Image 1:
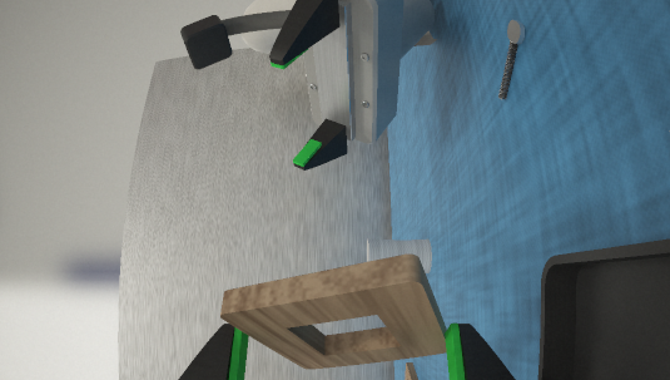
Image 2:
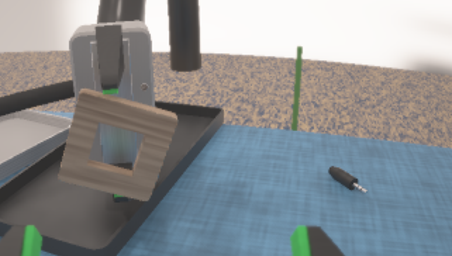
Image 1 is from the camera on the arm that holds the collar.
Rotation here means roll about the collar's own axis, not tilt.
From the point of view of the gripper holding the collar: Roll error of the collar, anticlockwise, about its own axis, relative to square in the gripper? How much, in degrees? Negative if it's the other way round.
21
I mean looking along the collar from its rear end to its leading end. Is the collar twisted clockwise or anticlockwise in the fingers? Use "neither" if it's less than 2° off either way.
anticlockwise
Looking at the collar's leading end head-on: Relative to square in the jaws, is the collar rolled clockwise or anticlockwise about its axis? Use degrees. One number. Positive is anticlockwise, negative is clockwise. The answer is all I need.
-21
